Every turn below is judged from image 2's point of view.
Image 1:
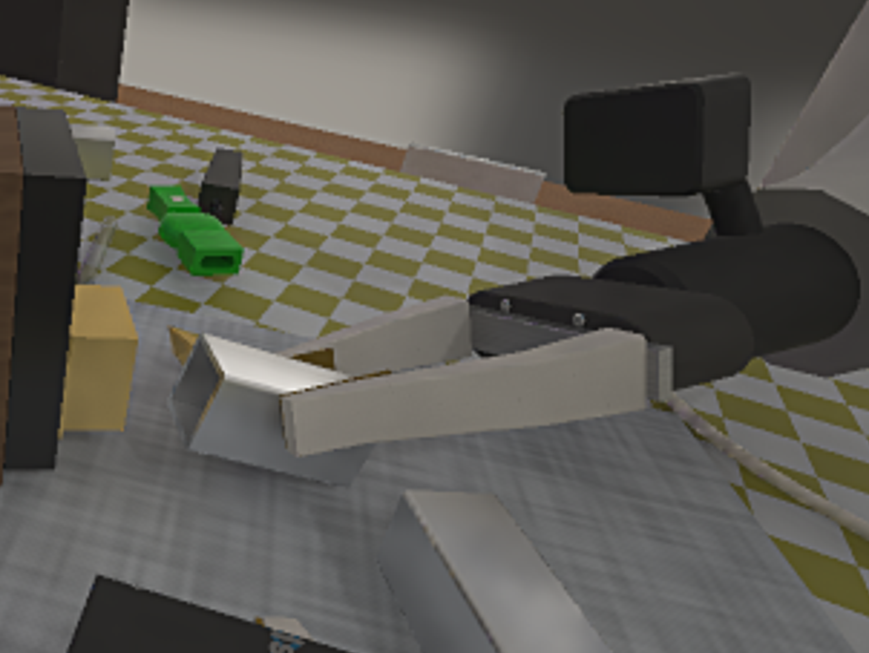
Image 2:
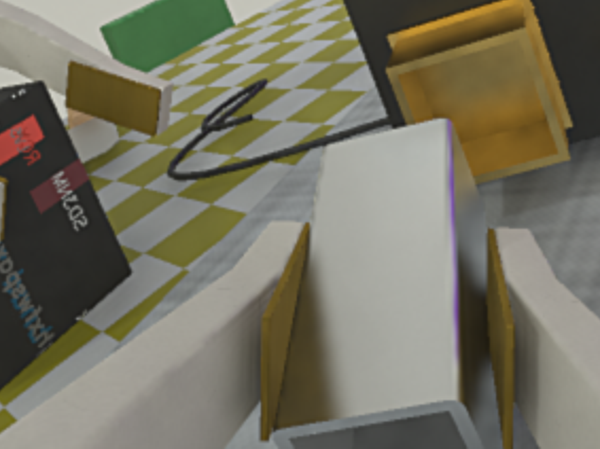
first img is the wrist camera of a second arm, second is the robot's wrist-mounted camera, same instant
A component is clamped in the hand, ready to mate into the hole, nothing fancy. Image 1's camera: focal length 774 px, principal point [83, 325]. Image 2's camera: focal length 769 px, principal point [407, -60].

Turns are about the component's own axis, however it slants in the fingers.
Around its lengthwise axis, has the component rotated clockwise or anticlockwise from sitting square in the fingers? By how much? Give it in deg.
anticlockwise, 18°
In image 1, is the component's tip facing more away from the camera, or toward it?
toward
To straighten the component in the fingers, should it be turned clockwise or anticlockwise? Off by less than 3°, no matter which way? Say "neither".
clockwise
